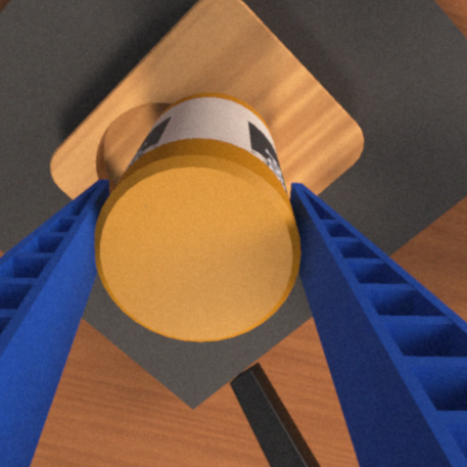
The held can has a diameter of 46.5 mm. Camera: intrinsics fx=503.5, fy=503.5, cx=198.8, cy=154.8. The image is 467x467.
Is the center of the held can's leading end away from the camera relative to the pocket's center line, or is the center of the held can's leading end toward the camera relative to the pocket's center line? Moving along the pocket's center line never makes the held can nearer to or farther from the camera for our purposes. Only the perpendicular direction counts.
toward

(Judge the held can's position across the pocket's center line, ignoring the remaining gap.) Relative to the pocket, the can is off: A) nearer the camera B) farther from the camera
A

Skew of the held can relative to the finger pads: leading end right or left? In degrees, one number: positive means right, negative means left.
3

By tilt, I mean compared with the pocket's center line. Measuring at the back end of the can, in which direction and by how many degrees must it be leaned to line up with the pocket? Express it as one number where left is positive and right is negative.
-2°
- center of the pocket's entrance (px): [160, 166]
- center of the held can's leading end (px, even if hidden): [210, 153]
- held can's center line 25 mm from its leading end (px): [207, 177]
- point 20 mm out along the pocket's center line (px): [154, 185]
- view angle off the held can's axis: 17°
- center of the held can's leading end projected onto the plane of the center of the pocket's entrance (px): [210, 152]
